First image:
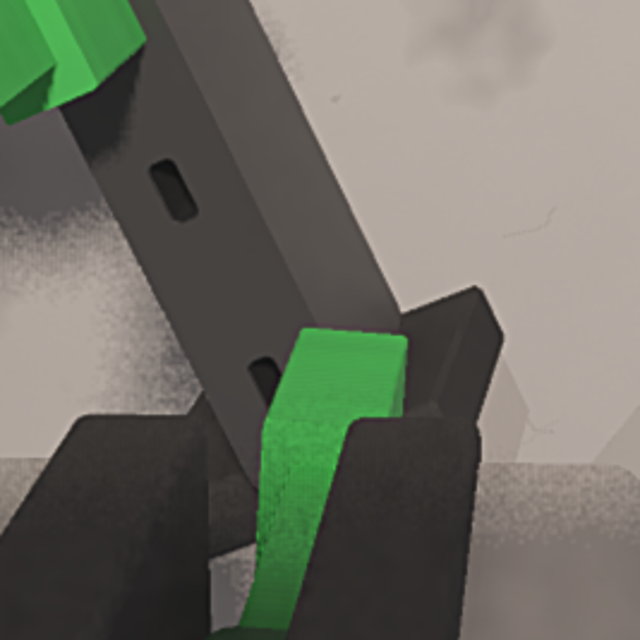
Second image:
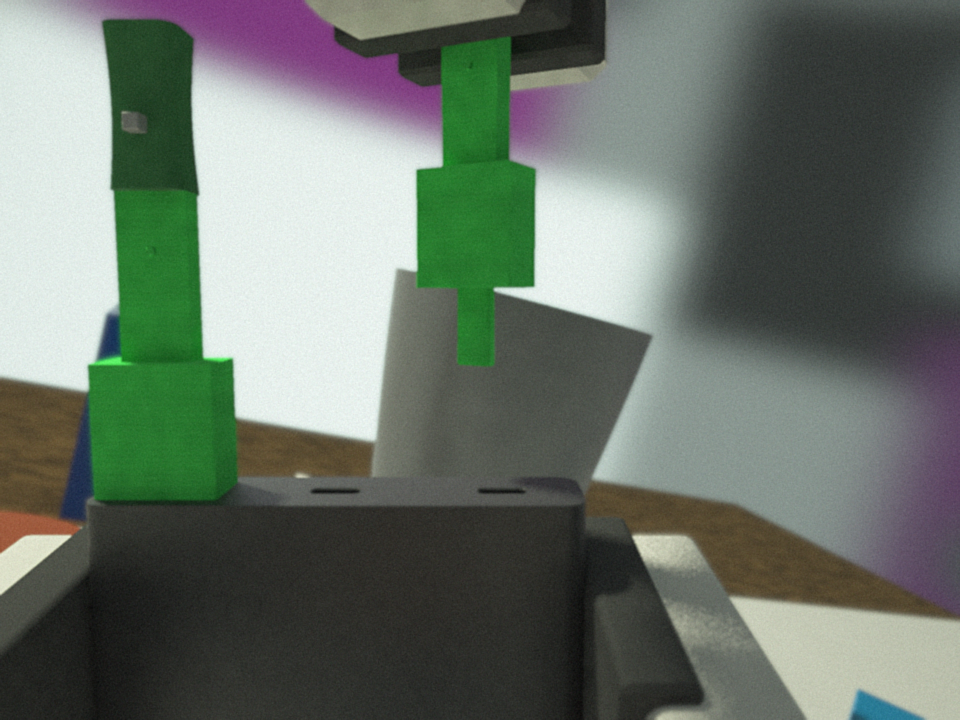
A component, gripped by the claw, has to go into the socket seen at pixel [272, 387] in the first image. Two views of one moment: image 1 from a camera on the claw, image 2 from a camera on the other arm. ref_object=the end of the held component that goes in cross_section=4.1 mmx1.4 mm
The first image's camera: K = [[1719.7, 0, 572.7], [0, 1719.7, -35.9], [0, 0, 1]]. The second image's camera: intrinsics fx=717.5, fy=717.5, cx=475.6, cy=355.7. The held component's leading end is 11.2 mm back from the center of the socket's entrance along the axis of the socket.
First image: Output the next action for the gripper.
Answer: Turn the component 29 degrees counterclockwise, as seen from its rear end. Shift the component 5.5 mm left and 8.9 mm away from the camera. Then guide it straight in.
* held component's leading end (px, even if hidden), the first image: [364, 365]
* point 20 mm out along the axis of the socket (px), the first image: [216, 523]
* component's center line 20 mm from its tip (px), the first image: [321, 514]
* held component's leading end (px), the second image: [475, 365]
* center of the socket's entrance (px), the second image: [502, 490]
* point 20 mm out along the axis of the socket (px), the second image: [503, 284]
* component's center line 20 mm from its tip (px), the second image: [475, 179]
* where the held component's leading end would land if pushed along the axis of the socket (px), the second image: [475, 464]
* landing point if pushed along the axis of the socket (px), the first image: [382, 303]
